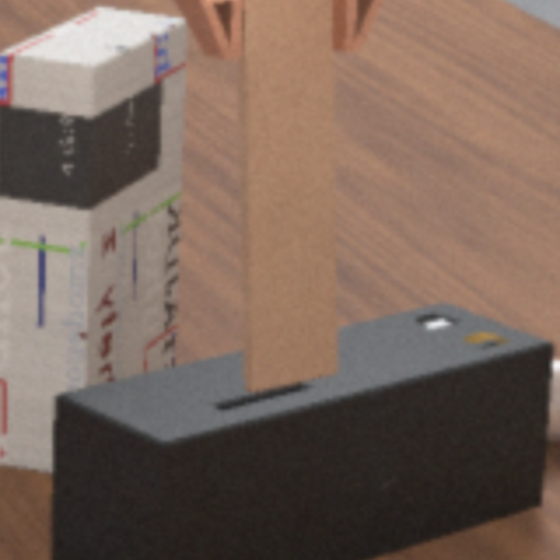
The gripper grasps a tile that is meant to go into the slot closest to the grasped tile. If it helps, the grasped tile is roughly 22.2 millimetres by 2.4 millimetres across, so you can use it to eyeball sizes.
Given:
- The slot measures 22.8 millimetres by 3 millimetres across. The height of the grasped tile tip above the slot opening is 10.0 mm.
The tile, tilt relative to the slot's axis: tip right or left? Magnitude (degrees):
right, 4 degrees
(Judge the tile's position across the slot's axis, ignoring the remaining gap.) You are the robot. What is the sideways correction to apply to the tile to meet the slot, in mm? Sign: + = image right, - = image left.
-5.7 mm
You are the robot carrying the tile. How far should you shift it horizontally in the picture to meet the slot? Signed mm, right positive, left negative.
-5.7 mm
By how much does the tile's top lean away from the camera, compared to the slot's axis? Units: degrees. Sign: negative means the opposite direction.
+7
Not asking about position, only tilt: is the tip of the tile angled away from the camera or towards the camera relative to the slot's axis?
towards
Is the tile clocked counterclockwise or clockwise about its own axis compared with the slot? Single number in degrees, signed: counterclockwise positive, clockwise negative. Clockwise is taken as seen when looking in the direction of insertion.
+1
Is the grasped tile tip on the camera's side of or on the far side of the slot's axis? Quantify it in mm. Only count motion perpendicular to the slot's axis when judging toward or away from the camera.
camera's side, 18.9 mm
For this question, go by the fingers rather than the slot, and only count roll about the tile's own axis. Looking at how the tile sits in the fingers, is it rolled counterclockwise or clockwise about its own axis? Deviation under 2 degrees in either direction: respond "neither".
counterclockwise
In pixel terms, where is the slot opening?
(262, 396)
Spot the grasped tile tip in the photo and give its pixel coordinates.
(291, 382)
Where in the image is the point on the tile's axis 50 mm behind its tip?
(287, 128)
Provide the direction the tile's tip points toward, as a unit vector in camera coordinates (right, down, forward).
[-0.01, 0.98, 0.20]
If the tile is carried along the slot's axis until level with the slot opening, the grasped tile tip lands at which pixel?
(289, 430)
